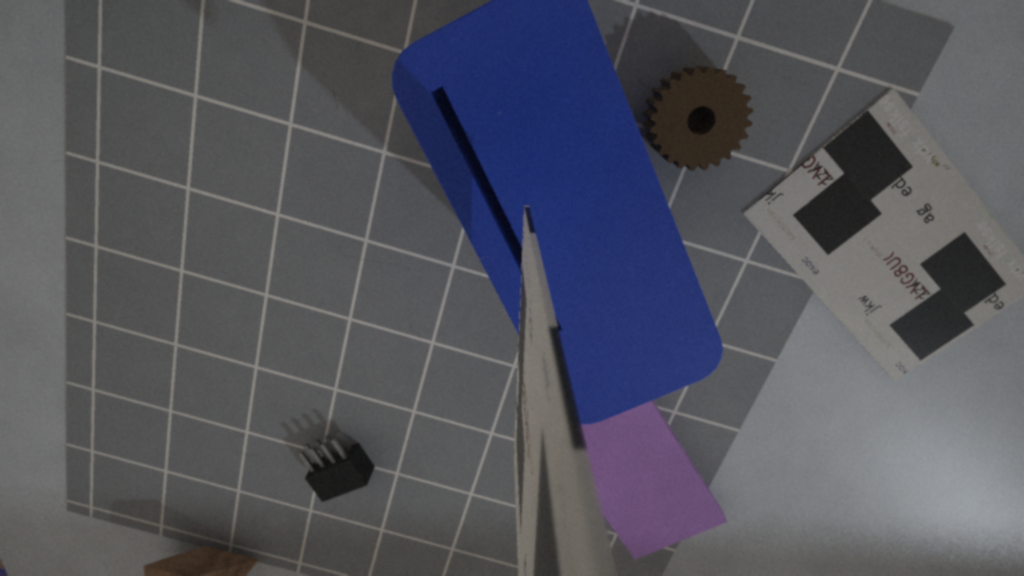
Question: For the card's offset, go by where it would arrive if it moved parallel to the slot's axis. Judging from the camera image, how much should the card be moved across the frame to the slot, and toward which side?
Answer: 2.5 mm toward the left
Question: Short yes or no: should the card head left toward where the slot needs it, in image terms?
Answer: Yes
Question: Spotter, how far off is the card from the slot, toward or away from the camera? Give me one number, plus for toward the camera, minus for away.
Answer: -22.2 mm
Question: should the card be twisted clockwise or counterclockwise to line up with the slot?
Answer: counterclockwise
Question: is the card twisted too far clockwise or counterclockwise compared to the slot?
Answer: clockwise
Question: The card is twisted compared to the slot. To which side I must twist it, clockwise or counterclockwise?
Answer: Counterclockwise
